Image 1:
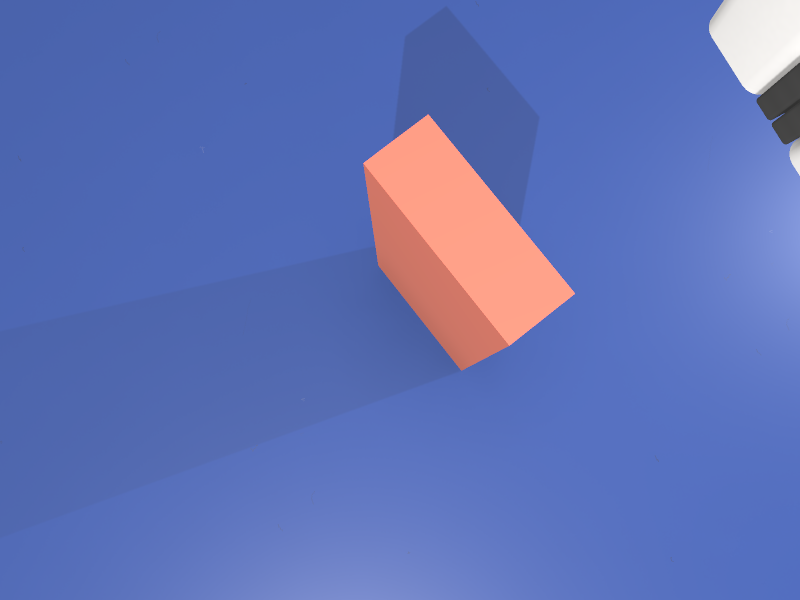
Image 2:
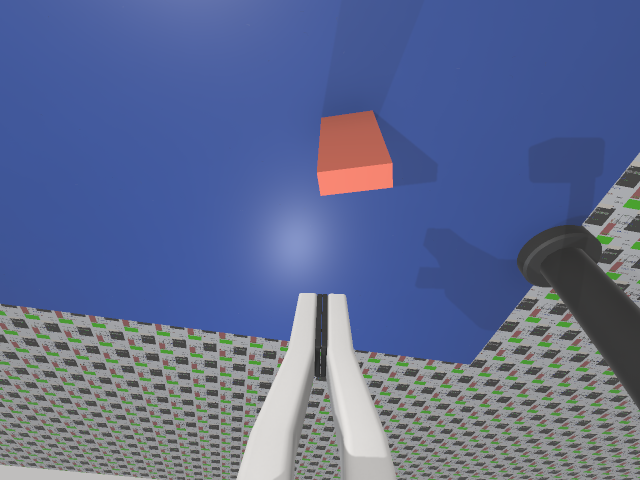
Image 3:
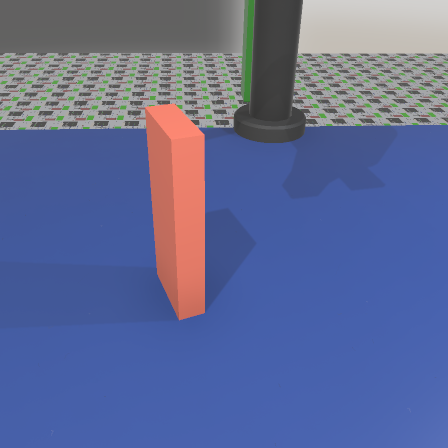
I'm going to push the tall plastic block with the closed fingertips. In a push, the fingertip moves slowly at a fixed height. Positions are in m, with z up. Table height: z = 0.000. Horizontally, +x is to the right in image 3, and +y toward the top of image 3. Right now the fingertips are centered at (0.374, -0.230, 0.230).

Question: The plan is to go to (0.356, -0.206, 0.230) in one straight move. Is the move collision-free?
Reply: Yes
